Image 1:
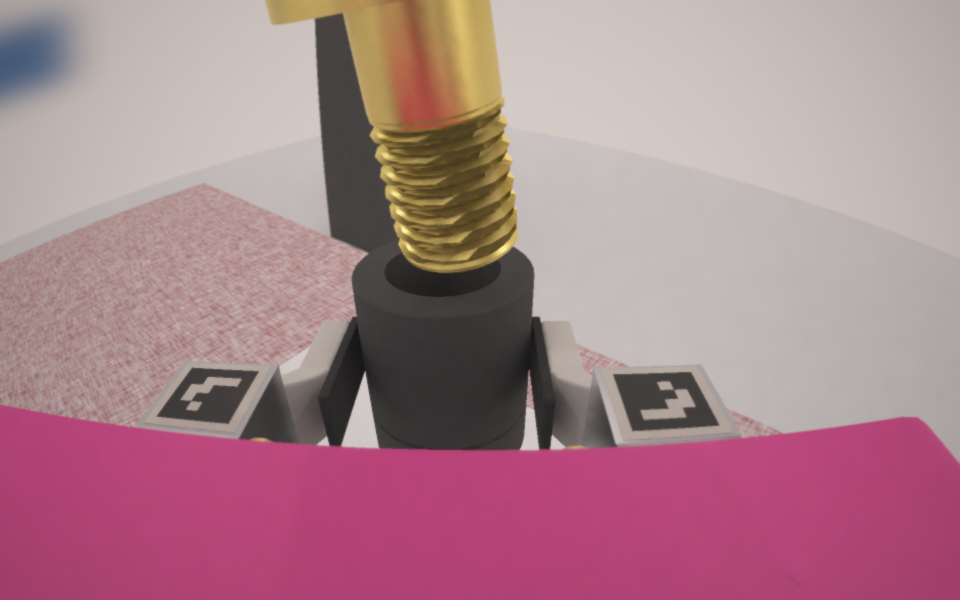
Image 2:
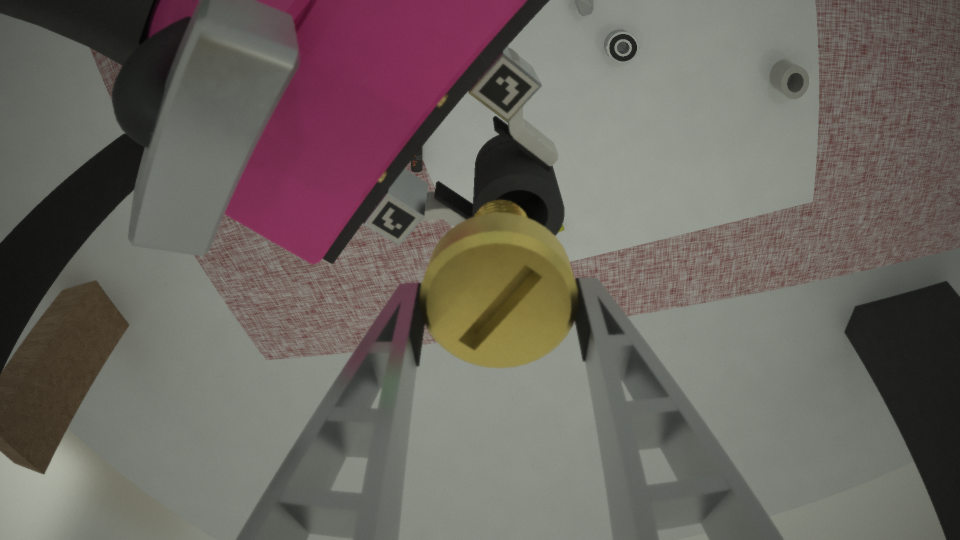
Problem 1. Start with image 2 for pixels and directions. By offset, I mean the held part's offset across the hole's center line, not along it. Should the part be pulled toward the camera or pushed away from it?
pushed
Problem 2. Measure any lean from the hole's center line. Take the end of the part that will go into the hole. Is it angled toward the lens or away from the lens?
Away from the lens
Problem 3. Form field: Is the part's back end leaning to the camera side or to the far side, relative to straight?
The back end leans 12° to the camera side.
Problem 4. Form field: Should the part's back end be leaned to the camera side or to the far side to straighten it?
The back end should be leaned 12° to the far side.
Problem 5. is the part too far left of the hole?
yes
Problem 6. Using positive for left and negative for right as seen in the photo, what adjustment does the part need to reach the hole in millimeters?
-6.6 mm
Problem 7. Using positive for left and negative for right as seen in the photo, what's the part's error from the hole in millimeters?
+6.6 mm
